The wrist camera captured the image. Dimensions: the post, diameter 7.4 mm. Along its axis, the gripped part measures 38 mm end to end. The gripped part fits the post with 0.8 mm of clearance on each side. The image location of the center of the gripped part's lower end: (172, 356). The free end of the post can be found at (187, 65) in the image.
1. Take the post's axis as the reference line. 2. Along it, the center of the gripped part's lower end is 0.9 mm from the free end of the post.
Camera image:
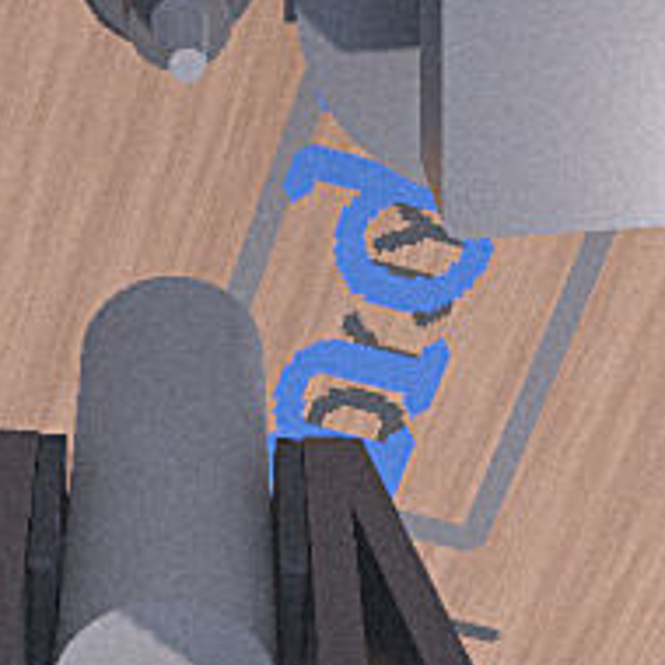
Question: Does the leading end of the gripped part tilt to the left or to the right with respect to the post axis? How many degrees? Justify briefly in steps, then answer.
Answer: Leading end at (172, 356)
30 mm back along its center line: (167, 610)
If it were straight, that would be at (204, 610)
The difference has a component of 36.8 px to the left
At about 18.58 px/mm, that's 36.8 / 18.58 = 2.0 mm
Its tail end leans asin(2.0 / 30) = 4° that way, so its leading end points to the right
=> 4° right

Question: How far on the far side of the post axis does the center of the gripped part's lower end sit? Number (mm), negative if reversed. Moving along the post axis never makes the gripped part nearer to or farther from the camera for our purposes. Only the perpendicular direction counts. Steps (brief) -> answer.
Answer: Leading end at (172, 356), post at (187, 65)
Gap along the axis ≈ 0.9 mm
Pushed straight on, it lands at (172, 350)
Its miss has a component of 279.5 px further from the camera
Scale that way ≈ 14.63 px/mm
Offset = 279.5 / 14.63 = 19.1 mm
=> 19.1
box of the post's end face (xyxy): [169, 48, 205, 82]
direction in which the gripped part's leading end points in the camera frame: [0.03, -0.46, 0.89]
